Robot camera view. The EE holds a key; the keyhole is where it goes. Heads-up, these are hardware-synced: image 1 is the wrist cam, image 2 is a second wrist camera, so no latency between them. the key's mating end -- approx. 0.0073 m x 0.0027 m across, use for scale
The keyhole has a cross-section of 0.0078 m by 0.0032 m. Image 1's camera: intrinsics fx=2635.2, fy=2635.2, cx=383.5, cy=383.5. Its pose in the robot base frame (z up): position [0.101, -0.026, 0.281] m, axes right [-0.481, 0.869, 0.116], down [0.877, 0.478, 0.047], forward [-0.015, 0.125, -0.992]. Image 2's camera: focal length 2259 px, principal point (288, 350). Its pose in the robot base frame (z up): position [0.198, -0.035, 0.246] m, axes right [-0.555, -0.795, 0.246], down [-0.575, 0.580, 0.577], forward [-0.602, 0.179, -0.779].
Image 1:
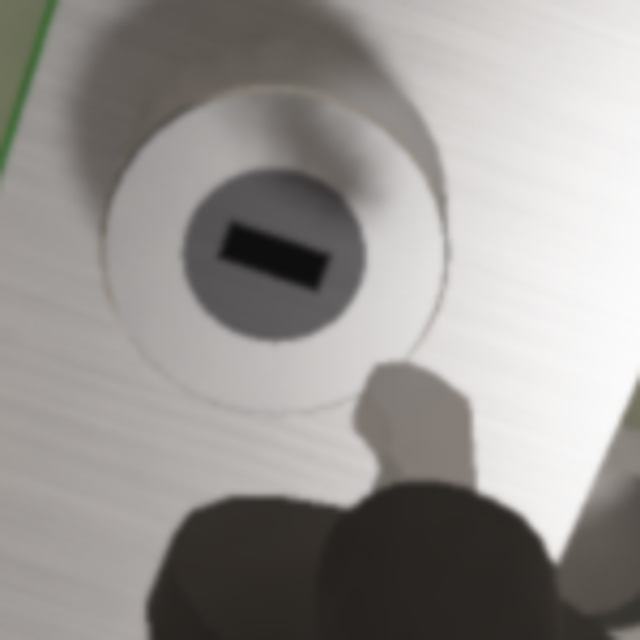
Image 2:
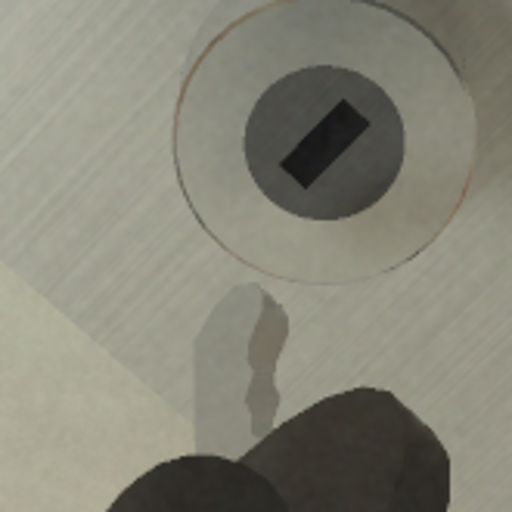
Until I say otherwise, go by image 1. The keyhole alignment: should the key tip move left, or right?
left

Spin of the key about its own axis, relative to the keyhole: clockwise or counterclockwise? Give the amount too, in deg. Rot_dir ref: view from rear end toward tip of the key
clockwise, 2°

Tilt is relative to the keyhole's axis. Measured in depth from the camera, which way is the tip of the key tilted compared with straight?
Away from the camera

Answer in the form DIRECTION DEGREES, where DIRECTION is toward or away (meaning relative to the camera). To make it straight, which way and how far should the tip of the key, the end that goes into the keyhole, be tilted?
toward 3

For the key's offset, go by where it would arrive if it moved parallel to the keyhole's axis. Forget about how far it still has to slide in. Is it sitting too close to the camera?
No

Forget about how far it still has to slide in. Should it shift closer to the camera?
Yes

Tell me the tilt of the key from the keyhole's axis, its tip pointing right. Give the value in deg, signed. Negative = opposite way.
0

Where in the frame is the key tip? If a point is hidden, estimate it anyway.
(411, 383)

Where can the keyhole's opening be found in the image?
(274, 256)

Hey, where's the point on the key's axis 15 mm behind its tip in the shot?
(412, 462)

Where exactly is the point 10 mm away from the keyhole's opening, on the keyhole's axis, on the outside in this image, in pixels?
(268, 304)

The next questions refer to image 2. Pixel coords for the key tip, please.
(238, 305)

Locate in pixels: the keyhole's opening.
(324, 144)

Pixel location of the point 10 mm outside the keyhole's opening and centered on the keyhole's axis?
(325, 181)

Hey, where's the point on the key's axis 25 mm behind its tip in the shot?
(247, 447)

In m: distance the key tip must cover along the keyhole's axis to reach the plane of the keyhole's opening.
0.0168 m

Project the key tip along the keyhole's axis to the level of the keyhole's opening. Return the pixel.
(244, 233)

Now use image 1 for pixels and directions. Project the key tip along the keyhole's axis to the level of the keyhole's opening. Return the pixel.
(410, 295)

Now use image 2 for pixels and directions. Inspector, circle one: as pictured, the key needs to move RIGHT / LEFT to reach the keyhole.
Right

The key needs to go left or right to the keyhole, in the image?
Right
